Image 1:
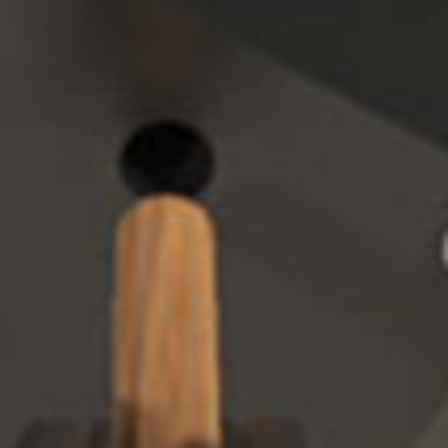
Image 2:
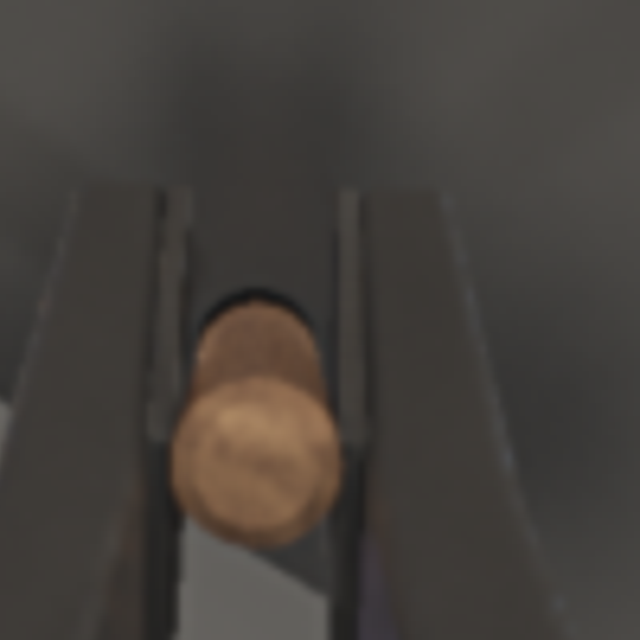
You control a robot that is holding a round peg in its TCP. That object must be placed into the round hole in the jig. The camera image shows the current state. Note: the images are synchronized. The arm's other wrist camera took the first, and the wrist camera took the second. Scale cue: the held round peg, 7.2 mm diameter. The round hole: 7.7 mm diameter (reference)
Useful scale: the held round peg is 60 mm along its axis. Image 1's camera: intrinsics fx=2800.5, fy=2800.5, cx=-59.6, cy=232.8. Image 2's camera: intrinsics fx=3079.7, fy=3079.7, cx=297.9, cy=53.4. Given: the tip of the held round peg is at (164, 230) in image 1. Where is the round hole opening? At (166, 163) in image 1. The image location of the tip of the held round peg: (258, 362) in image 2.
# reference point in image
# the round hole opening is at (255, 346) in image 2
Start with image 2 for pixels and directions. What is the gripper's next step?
Tilt the round peg's tail end 6 degrees toward the bottom of the picture, pivoting on its tip. Move the round peg 1 mm toward the bottom of the picture. Then guide it straight in.
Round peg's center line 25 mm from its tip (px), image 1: (166, 429)
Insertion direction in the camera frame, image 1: [0.07, -0.46, 0.89]
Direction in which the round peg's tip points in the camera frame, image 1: [0.06, -0.55, 0.83]
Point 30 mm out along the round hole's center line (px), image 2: (252, 441)
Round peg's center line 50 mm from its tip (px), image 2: (256, 441)
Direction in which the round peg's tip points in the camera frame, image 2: [-0.01, 0.03, 1.00]
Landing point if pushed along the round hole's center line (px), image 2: (258, 334)
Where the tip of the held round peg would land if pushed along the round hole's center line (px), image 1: (164, 172)

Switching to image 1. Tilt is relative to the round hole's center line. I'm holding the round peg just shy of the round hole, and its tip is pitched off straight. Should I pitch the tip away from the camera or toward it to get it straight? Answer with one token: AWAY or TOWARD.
AWAY
